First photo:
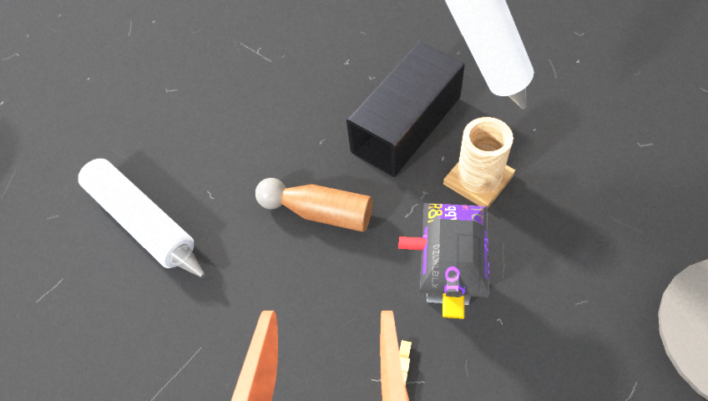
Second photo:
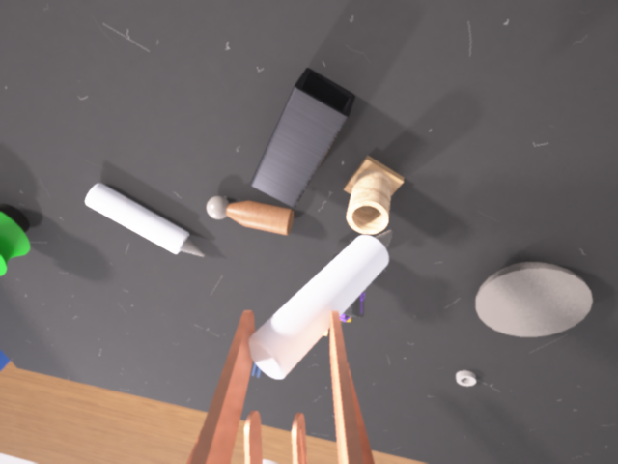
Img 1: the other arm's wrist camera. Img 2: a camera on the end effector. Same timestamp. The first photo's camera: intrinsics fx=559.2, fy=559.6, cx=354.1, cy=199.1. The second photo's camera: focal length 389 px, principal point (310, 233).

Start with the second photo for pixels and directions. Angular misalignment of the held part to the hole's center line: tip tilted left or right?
right
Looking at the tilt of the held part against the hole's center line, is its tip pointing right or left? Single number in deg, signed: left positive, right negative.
-26
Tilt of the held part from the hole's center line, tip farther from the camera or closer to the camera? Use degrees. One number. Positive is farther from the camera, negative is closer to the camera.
1
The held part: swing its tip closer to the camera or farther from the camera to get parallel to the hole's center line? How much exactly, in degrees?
closer, 1 degree
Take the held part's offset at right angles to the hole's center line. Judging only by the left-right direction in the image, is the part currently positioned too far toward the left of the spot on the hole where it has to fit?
No
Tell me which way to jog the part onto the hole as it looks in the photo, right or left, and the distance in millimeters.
Left, 13.2 millimeters
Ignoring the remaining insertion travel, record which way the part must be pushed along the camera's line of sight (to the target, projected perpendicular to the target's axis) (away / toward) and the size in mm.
Away, 5.7 mm
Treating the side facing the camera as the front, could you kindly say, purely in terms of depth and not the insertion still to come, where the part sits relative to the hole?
In front of it
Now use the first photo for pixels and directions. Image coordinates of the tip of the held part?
(523, 106)
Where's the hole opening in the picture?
(487, 136)
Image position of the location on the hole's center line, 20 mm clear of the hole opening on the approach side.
(493, 108)
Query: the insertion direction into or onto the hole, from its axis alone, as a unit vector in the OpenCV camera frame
[0.07, 0.51, 0.86]
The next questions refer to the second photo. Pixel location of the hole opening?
(367, 218)
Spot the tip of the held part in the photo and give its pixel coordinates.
(391, 232)
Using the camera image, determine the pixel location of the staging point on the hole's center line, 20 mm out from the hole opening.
(363, 241)
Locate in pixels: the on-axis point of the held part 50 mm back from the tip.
(332, 290)
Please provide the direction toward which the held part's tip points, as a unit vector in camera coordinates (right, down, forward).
[0.62, -0.50, 0.60]
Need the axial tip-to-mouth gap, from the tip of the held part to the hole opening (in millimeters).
16.4 mm
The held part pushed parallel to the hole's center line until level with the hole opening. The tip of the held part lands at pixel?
(392, 212)
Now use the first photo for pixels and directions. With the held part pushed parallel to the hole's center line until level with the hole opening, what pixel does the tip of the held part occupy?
(517, 129)
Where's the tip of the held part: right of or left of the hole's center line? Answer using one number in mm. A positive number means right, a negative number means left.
12.3
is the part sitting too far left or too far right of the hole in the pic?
too far right
